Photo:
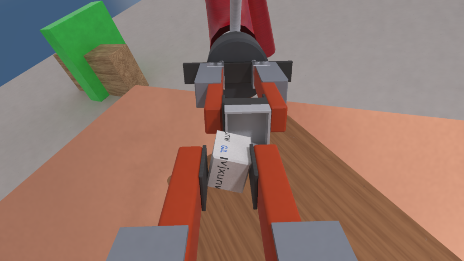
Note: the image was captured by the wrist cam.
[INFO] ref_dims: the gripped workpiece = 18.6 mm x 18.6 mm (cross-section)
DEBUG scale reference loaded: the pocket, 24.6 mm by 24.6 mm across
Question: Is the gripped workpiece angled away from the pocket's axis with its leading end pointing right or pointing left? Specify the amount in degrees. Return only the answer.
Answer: Right, 4 deg
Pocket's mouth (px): (247, 131)
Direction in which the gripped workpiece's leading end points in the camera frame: [0.04, -0.46, 0.89]
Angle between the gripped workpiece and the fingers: 4 deg

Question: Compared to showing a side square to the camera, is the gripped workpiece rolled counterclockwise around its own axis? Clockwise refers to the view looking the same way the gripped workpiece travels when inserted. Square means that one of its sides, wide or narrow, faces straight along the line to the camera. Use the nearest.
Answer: No
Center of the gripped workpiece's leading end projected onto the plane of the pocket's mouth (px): (229, 133)
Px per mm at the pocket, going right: 1.6
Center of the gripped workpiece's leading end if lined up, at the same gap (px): (250, 145)

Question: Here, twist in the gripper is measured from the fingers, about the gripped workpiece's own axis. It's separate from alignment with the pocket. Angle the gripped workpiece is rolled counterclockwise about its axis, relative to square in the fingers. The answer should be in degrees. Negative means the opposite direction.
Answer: -14
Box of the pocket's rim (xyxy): [227, 112, 268, 149]

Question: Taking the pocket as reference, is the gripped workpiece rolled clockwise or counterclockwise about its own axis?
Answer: Clockwise

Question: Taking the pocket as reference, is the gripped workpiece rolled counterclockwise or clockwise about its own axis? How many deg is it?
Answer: Clockwise, 14 deg
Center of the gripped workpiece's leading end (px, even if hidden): (230, 147)
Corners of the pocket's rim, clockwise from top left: (227, 113), (268, 112), (266, 148), (228, 149)
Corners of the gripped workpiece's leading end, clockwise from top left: (218, 131), (248, 137), (241, 162), (212, 156)
